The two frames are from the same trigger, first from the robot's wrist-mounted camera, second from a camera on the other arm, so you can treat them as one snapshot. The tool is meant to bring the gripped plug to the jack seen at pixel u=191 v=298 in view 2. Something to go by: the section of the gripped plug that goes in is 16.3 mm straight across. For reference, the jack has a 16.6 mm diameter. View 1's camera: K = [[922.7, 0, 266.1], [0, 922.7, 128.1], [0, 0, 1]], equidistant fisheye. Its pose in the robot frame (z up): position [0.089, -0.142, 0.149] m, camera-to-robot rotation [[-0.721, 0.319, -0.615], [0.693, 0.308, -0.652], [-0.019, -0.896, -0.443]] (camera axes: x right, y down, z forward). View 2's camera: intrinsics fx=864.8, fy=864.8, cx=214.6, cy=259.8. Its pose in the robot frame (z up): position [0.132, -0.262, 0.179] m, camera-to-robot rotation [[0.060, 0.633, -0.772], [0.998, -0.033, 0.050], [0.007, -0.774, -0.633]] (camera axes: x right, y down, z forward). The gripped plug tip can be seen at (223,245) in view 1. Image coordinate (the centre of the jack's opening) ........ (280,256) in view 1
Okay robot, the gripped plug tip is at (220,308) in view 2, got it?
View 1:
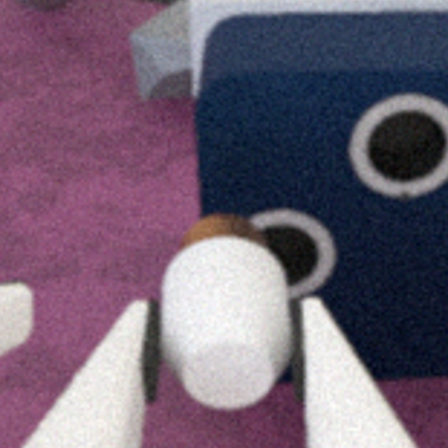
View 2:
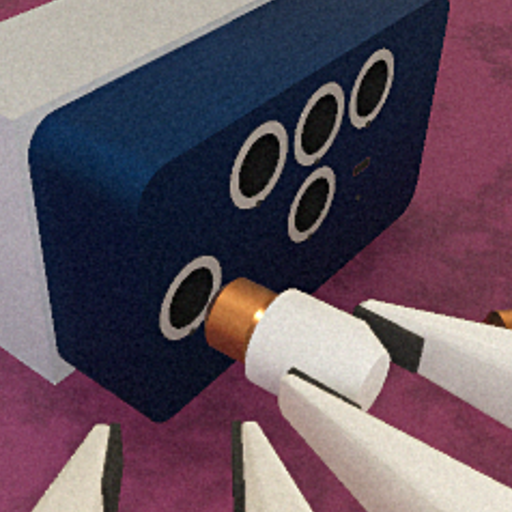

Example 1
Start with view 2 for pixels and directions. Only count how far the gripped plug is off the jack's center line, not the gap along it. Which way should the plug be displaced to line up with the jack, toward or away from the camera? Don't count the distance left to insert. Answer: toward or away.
away
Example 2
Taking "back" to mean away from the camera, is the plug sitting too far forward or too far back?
too far forward
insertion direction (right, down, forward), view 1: [-0.01, -0.44, 0.90]
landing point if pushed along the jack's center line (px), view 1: (225,196)
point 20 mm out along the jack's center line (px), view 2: (256,335)
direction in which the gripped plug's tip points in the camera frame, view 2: [-0.80, -0.38, 0.46]
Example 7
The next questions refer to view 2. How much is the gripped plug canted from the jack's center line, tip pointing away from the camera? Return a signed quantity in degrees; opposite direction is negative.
-1.7
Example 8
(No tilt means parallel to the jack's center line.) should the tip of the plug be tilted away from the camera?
yes
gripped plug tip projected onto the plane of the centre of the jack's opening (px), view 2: (158,273)
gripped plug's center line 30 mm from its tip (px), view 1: (227,347)
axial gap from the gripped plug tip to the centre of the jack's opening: 17.9 mm
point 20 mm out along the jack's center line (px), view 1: (283,314)
